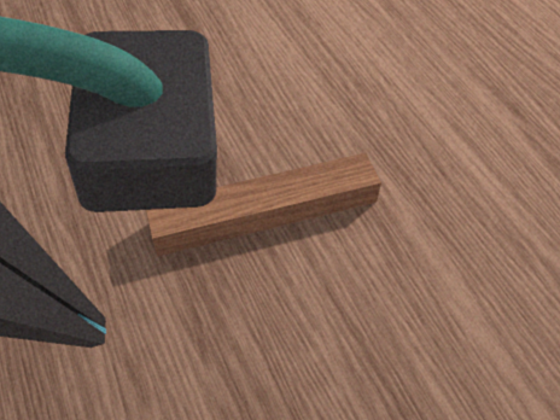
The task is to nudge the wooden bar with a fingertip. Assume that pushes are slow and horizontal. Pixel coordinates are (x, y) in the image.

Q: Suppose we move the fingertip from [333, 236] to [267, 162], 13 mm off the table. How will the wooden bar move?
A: It slides, and turns counterclockwise by about 40° (seen from above).
